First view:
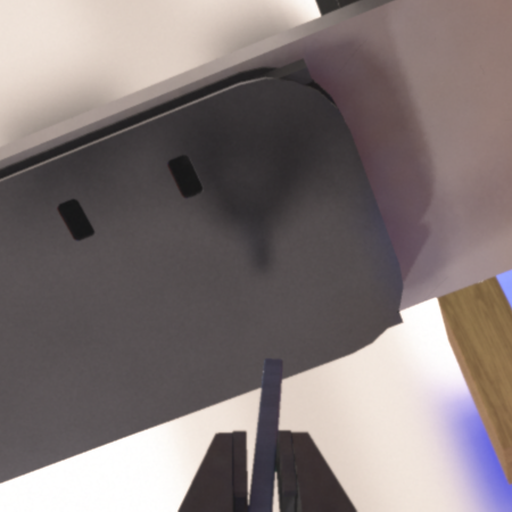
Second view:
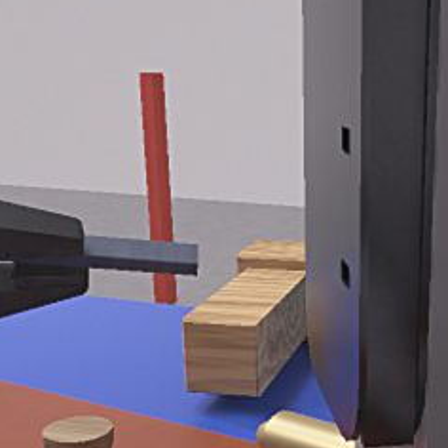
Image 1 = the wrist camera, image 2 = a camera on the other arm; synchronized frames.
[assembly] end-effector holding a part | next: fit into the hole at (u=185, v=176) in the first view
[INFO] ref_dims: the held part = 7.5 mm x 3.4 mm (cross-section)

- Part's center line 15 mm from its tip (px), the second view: (124,254)
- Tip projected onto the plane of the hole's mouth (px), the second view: (316,256)
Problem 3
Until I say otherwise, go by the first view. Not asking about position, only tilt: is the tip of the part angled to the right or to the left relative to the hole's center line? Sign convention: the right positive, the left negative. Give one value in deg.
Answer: 6
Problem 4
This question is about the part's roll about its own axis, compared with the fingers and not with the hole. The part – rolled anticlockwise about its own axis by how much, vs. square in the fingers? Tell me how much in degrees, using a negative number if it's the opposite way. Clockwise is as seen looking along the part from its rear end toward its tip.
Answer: 0
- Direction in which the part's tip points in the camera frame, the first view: [0.02, -0.44, 0.90]
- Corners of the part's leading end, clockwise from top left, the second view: (198,243), (198,264), (197,277), (197,256)
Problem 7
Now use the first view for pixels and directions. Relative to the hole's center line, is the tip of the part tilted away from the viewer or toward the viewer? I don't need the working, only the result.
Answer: Toward
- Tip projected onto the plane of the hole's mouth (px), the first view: (267,308)
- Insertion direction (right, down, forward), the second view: [0.97, -0.06, 0.23]
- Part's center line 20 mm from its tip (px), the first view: (266,449)
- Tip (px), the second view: (197,260)
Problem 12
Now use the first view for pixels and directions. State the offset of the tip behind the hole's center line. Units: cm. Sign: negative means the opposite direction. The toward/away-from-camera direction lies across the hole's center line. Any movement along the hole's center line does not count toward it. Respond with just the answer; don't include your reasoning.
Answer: 3.0
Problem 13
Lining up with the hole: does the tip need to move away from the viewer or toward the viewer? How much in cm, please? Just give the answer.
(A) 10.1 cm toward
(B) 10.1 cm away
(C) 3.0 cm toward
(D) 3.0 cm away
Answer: C
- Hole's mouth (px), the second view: (345,275)
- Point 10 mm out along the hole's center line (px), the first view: (182,193)
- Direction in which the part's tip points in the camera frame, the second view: [0.96, 0.05, 0.26]
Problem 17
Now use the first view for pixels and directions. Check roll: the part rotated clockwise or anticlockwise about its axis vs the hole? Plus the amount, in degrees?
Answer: Clockwise, 24°
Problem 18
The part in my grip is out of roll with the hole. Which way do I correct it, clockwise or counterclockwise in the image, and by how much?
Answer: Counterclockwise, by 24°.
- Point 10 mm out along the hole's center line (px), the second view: (291,276)
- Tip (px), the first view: (273,375)
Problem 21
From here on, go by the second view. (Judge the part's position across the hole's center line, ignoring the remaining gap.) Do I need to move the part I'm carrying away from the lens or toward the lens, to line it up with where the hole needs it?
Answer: I need to move it toward the lens.
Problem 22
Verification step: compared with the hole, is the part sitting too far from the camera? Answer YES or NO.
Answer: YES
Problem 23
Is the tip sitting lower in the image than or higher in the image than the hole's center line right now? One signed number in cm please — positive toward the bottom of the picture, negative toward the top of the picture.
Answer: -0.4
